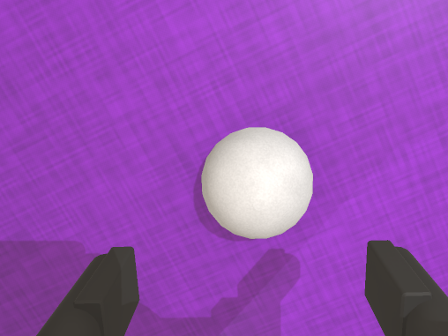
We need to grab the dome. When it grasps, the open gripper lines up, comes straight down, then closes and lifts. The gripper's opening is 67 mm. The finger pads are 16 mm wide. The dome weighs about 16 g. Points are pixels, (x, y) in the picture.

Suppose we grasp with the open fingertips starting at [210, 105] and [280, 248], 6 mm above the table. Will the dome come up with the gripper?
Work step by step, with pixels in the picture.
Way in: clear.
The fingers overlap it by 17 mm from their tips.
Width at the pads: 44 mm
Once gripped, the pads press on it about 20° from head-on.
Weight: about 16 g
Center of mass: [257, 189], 3 mm horizontally from the middle of where it's gripped
The pads can hold that.
Answer: Yes.
